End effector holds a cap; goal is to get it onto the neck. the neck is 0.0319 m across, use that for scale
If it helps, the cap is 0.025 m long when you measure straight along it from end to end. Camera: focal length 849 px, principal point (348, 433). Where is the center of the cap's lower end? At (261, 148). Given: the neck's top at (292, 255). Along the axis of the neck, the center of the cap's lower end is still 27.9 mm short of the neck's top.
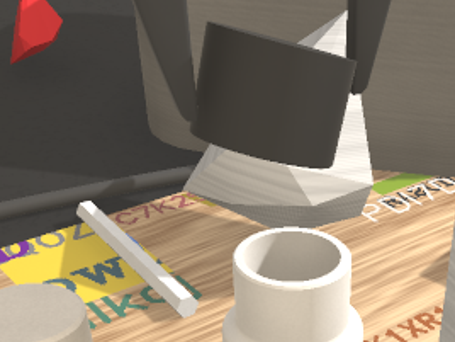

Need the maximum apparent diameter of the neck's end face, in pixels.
115 px

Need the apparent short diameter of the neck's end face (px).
59 px

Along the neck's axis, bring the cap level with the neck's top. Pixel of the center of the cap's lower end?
(265, 248)

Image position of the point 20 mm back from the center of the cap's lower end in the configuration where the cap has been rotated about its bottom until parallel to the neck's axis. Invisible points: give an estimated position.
(259, 64)

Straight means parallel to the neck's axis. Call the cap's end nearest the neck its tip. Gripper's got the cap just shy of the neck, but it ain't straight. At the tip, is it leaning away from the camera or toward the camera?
Toward

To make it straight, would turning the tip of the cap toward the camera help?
No

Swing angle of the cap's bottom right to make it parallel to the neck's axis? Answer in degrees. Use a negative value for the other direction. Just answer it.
+13

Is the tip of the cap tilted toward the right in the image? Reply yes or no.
no

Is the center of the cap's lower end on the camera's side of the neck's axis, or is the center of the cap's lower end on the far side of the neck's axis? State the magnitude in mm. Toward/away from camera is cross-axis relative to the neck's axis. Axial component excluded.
far side, 3.7 mm

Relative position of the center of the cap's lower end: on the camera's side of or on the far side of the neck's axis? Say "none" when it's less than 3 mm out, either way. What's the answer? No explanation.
far side
